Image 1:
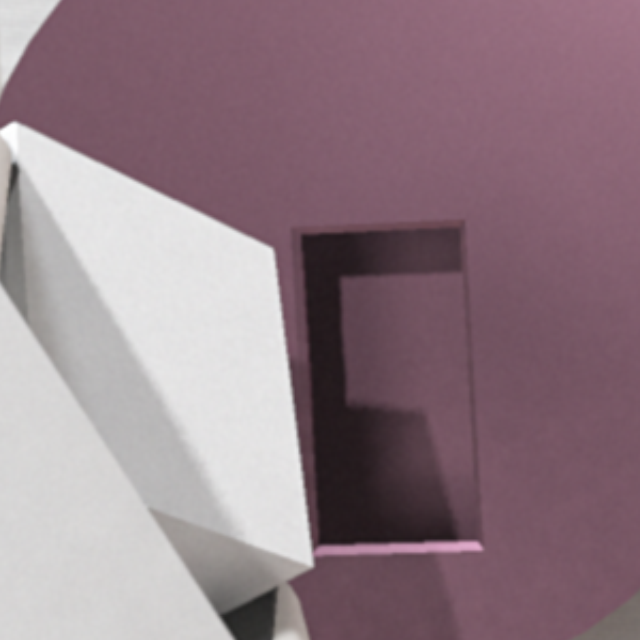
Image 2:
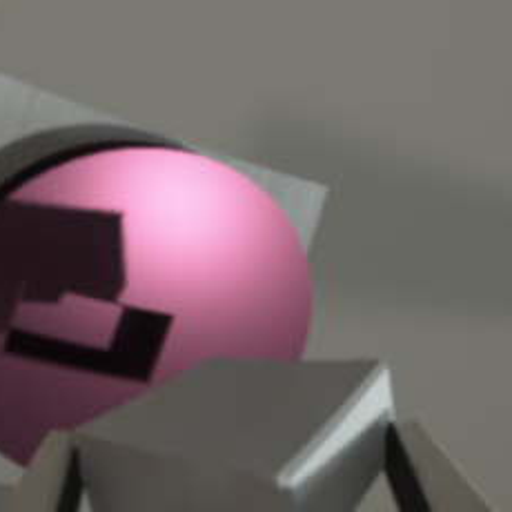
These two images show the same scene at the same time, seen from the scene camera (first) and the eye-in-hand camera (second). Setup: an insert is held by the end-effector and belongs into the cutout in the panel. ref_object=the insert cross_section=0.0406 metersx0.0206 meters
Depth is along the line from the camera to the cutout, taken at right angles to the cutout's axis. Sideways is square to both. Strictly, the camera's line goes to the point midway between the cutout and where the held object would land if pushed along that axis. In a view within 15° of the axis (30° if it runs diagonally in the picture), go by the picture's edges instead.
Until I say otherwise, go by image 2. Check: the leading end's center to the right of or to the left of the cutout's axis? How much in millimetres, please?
1.1 mm right

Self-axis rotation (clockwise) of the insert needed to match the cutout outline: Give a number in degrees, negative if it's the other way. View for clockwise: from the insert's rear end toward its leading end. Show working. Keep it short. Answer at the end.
Across its leading end, its midline runs from (145, 395) to (161, 472)
Matched to the cutout, that would run from (157, 392) to (150, 476)
So it's rolled about 22° counterclockwise
So: 22

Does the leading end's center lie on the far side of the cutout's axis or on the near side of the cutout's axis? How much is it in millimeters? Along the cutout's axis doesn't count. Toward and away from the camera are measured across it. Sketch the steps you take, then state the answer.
Image 2: leading end at (153, 435), cutout at (89, 336)
Image 1: leading end at (229, 443), cutout at (386, 388)
Let g be the gap along the axis, d the offset away from image 2's camera, and s the offset to the right in image 2
s ≈ 1.1 mm
In image 2 it looks 23.8 mm out along the axis: 0.47 g + 0.88 d - 0.01 s = 23.8
In image 1 it looks 18.2 mm out along the axis: 0.34 g - 0.86 d + 0.38 s = 18.2
Solving: g = 51.4 mm, d = -0.4 mm
So: 0.4 mm to the near side

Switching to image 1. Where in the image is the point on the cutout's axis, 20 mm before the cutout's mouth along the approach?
(335, 409)

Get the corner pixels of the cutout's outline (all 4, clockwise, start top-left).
(298, 234), (458, 227), (475, 542), (316, 547)

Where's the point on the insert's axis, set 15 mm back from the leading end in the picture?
(131, 404)

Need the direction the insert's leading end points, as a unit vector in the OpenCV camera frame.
[0.48, 0.37, 0.79]

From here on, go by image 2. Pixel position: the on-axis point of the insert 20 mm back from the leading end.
(241, 450)

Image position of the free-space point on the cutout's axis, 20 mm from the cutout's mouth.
(107, 369)

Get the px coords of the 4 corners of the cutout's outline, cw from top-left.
(26, 282), (170, 317), (146, 381), (3, 352)

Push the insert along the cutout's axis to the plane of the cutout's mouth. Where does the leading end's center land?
(91, 333)

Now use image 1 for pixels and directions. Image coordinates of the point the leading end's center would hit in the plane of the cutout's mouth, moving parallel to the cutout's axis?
(378, 385)
